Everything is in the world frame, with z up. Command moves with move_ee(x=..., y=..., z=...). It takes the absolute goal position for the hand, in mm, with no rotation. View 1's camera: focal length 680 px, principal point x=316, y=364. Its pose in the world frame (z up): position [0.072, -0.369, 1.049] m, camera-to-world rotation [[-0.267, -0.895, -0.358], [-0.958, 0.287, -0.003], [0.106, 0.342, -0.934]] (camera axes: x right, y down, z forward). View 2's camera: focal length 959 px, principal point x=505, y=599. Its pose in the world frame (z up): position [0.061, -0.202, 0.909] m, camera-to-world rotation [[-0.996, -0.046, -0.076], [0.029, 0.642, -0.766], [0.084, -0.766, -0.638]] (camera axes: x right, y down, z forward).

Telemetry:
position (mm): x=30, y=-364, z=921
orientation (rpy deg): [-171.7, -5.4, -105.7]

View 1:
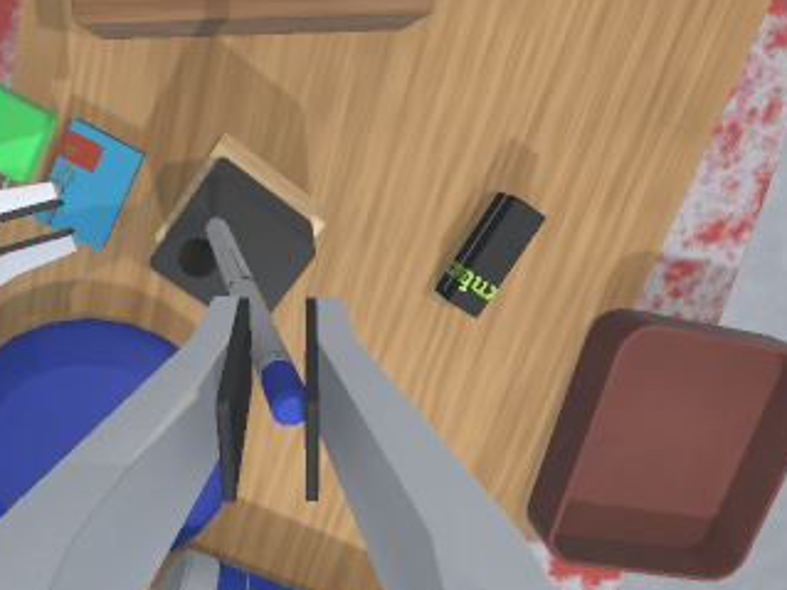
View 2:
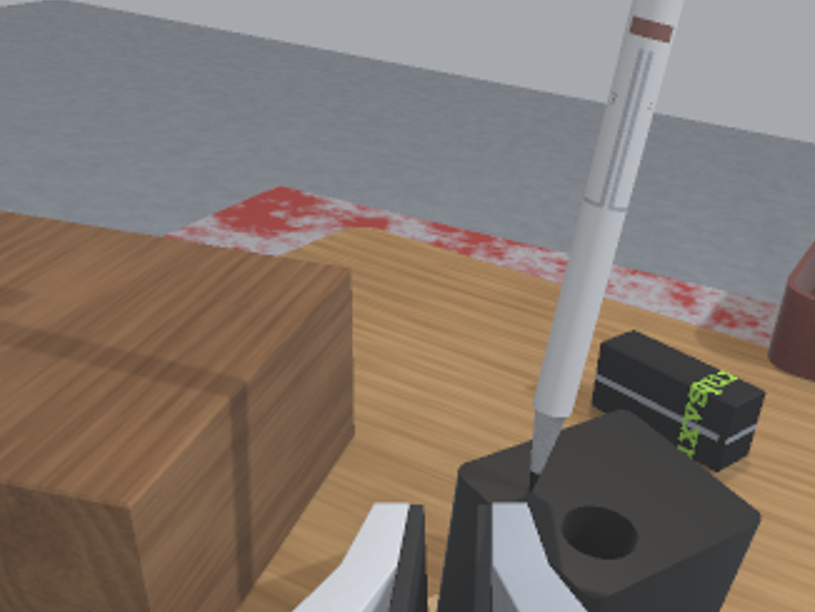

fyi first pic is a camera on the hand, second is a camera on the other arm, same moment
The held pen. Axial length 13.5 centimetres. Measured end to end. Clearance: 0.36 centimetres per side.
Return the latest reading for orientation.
[-171.7, -5.4, -105.7]
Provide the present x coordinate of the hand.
30
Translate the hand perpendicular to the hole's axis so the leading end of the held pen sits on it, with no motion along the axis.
move_ee(x=18, y=-355, z=919)
